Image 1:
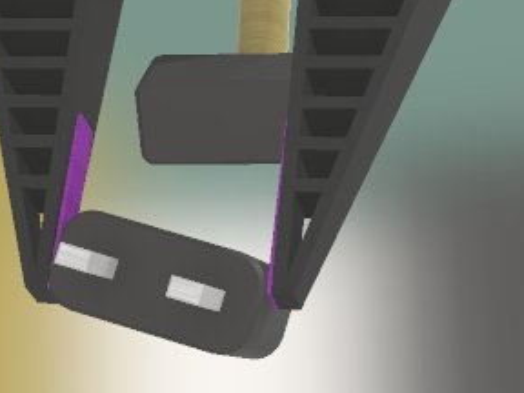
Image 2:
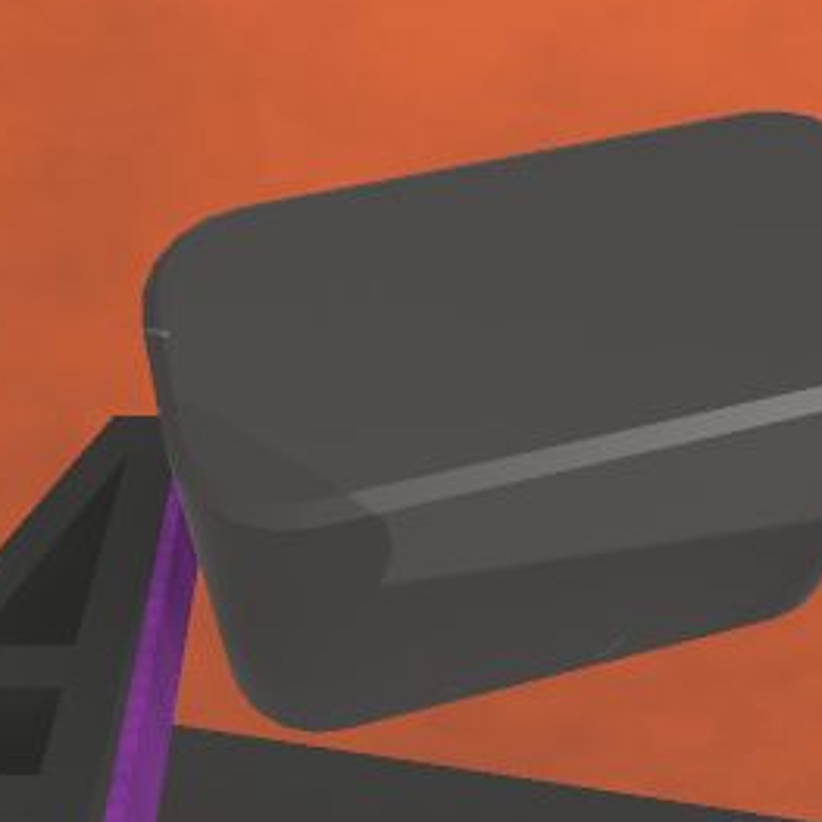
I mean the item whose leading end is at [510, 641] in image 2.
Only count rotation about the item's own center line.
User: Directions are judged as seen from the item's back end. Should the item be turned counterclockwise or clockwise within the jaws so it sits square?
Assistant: clockwise
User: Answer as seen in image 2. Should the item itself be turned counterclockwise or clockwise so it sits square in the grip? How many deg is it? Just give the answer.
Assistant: 15° clockwise
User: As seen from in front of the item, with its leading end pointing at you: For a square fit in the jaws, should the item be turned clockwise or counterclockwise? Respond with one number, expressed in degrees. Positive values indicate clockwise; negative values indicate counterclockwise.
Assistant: -15
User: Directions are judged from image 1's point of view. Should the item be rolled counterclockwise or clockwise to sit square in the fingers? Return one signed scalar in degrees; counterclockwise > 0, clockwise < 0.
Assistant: 15
